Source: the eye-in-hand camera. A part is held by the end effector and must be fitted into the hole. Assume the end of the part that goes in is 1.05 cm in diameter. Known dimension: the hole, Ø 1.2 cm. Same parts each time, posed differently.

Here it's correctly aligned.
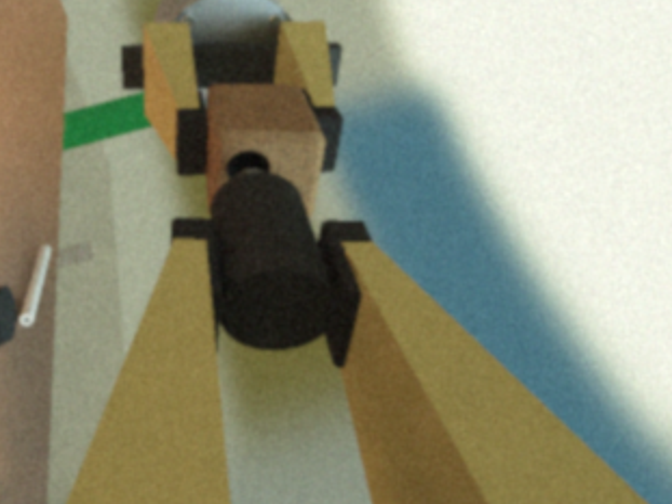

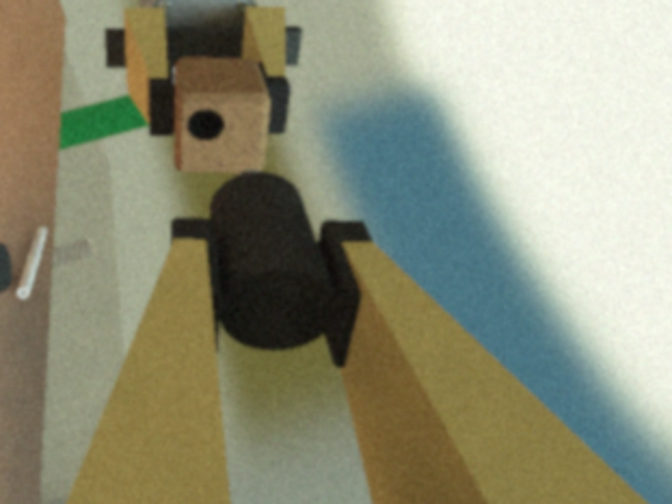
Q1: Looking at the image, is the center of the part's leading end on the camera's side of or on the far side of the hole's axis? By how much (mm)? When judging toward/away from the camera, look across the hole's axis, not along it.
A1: camera's side, 1 mm
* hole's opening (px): (205, 125)
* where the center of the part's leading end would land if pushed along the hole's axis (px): (237, 119)
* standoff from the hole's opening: 29 mm
